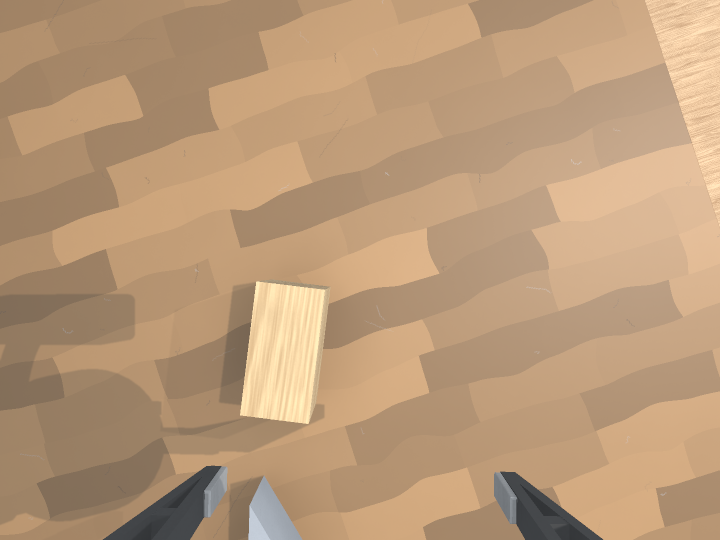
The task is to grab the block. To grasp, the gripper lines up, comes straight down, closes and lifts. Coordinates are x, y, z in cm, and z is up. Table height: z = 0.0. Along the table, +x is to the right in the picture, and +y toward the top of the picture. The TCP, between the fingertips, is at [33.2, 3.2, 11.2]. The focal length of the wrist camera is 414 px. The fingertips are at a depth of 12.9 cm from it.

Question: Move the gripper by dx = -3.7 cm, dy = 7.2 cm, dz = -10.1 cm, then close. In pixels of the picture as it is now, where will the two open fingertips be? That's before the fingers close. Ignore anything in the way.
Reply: [221, 257] and [370, 259]

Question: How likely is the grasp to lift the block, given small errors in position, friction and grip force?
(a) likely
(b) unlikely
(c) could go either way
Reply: b
